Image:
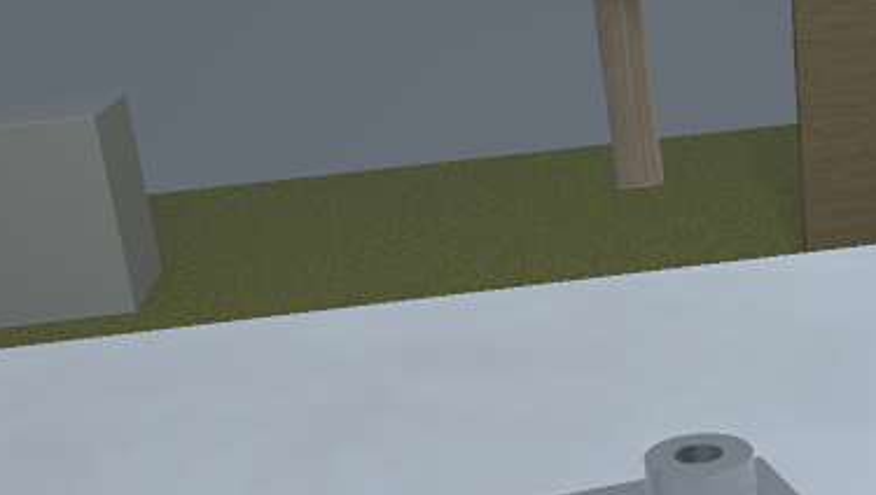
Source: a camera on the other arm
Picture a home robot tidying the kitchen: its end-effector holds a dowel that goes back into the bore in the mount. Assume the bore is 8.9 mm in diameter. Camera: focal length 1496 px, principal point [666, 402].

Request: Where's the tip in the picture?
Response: [641, 185]
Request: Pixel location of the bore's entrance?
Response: [698, 453]
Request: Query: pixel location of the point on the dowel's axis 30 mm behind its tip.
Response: [619, 18]
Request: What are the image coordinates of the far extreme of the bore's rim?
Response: [697, 444]
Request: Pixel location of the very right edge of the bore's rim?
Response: [723, 451]
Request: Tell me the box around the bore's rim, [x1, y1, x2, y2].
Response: [673, 444, 723, 463]
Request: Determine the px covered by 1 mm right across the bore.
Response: 5.7
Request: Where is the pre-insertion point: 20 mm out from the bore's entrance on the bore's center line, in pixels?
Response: [689, 346]
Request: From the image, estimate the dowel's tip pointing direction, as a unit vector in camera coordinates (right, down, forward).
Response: [0.13, 0.99, 0.10]
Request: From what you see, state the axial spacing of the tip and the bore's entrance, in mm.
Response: 43.1 mm
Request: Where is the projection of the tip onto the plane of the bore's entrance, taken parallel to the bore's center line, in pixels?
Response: [660, 405]
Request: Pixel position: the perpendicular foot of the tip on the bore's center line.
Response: [679, 215]
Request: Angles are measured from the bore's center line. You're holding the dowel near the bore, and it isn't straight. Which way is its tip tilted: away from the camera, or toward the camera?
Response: toward
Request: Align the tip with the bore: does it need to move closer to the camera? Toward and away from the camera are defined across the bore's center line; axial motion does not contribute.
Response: Yes
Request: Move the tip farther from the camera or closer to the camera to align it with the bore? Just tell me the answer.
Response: Closer
